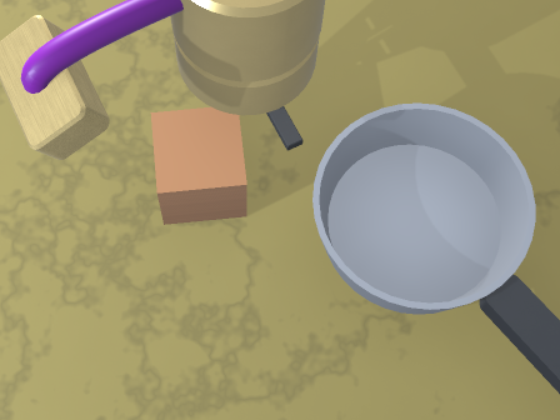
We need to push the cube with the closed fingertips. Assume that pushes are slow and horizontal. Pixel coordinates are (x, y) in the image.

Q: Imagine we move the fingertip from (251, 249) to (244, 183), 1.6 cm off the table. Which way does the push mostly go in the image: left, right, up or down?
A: up

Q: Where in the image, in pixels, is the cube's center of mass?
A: (200, 166)

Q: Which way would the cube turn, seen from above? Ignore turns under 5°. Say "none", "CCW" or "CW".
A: CCW
